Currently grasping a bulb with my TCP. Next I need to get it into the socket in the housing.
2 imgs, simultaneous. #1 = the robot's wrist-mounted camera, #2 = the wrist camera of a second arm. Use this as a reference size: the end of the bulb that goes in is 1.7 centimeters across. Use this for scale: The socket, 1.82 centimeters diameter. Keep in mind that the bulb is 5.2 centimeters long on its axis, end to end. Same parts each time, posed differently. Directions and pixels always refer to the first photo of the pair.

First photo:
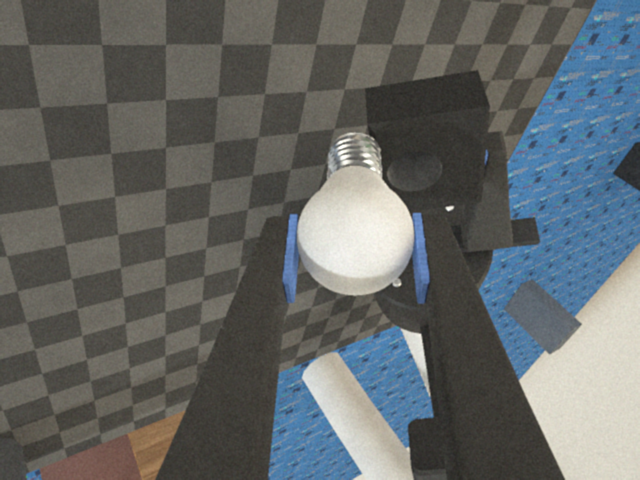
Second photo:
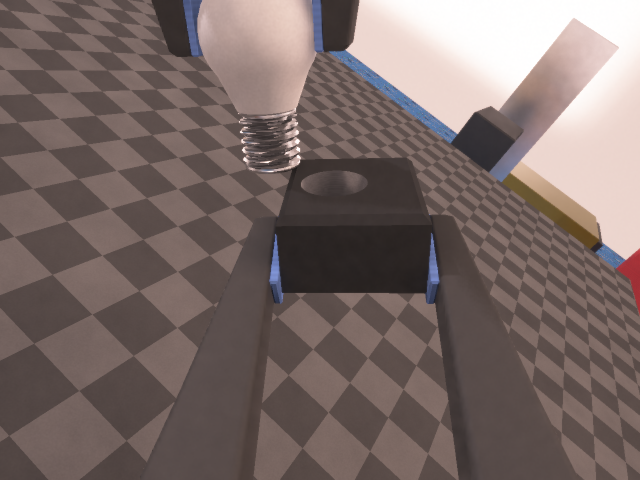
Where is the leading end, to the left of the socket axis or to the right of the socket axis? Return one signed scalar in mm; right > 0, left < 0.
-19.0

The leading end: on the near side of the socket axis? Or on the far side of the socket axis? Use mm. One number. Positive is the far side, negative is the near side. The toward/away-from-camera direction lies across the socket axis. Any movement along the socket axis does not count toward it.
-12.5

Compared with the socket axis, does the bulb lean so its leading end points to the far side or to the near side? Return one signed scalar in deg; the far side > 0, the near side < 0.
2

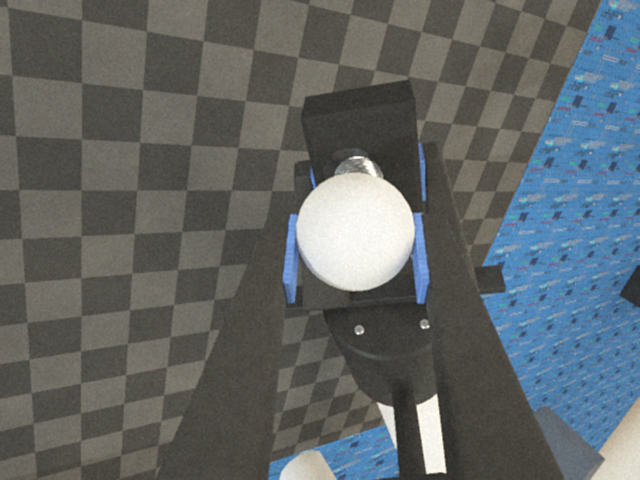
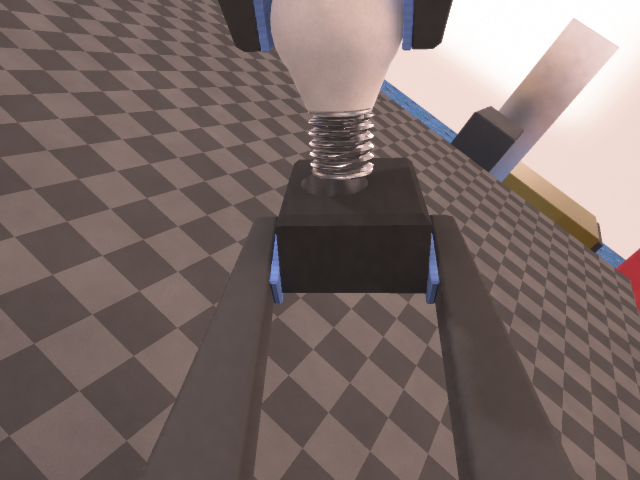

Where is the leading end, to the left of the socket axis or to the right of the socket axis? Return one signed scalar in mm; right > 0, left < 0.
2.4

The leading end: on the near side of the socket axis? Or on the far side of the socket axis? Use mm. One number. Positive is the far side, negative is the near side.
0.8

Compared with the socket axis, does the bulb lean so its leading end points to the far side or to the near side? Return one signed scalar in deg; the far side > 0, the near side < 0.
7

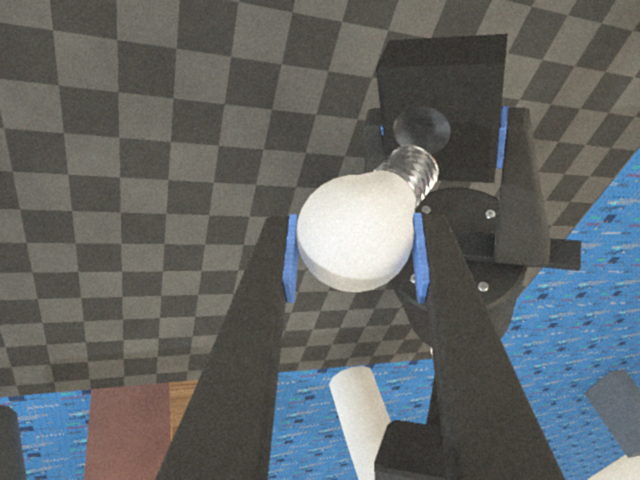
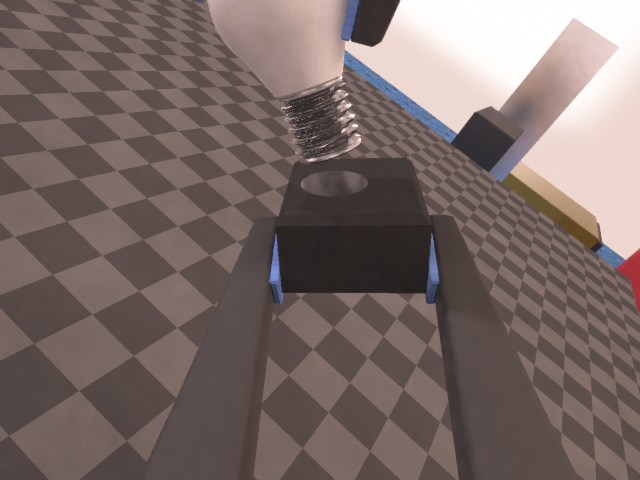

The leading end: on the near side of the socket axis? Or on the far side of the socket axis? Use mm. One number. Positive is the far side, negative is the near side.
6.1

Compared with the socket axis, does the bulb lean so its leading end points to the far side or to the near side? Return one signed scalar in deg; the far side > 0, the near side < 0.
0

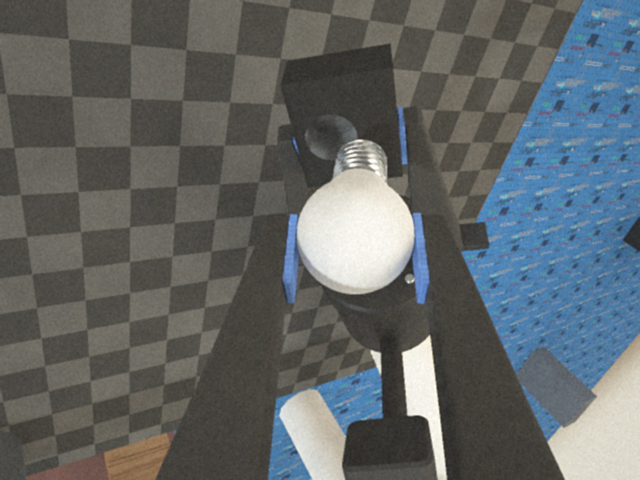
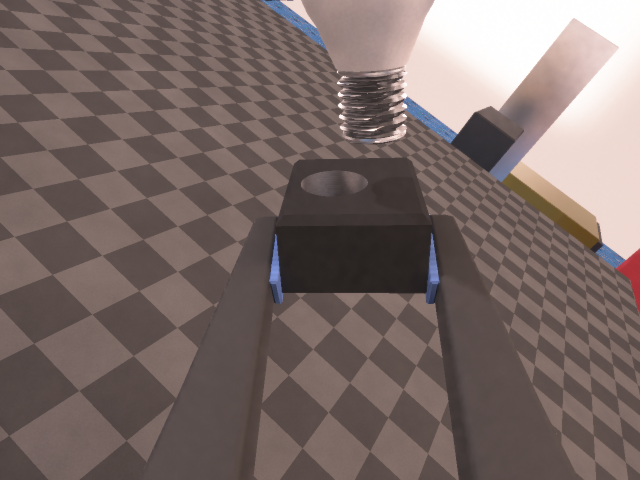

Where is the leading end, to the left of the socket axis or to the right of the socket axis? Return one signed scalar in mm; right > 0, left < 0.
10.5

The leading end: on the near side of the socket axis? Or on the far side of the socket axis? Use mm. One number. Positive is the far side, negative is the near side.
-0.5

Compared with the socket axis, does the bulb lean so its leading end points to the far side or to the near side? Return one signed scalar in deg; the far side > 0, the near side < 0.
0

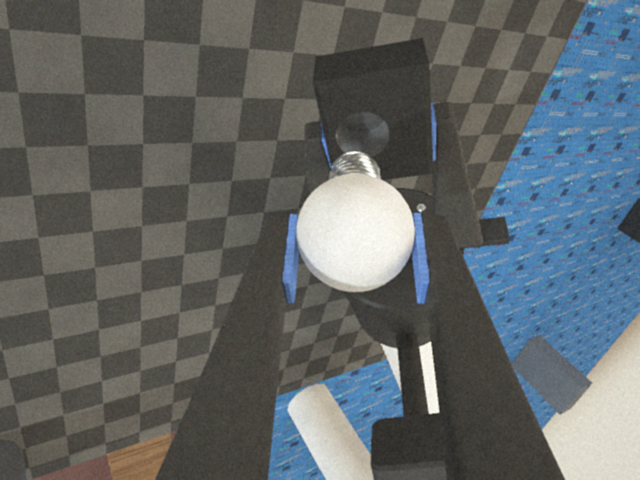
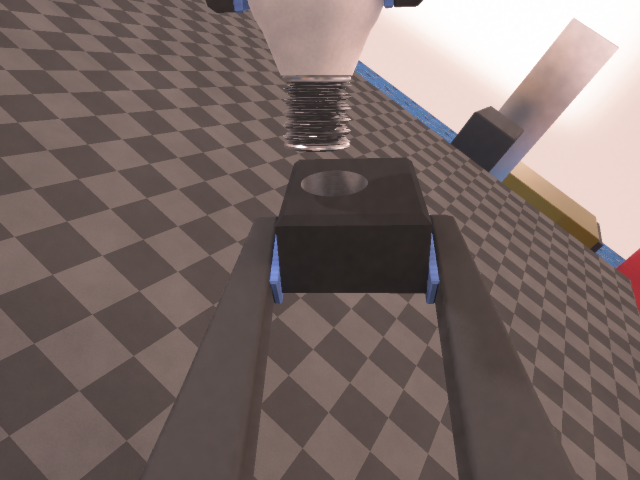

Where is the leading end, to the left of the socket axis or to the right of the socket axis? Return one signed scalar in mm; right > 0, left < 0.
-3.0

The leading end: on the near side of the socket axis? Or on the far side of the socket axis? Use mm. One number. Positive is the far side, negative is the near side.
6.8

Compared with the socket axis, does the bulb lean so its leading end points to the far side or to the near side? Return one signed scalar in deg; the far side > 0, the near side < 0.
11
